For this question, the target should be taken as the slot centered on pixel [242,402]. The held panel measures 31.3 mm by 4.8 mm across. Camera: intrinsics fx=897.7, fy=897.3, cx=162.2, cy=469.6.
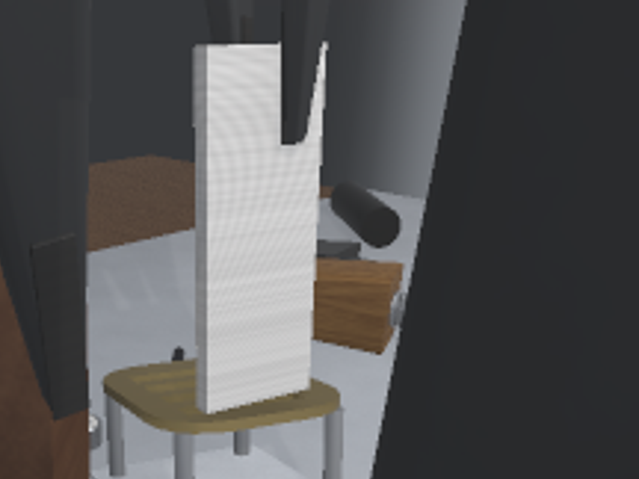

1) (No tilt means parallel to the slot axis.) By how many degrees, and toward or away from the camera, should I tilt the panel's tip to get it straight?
6 degrees, toward the camera.
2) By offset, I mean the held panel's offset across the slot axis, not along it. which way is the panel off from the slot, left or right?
right
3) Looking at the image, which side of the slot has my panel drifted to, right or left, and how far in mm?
Right, 3.0 mm
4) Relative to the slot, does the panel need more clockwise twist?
Yes.
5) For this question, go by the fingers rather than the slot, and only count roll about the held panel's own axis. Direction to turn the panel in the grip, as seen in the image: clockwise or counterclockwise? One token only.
counterclockwise
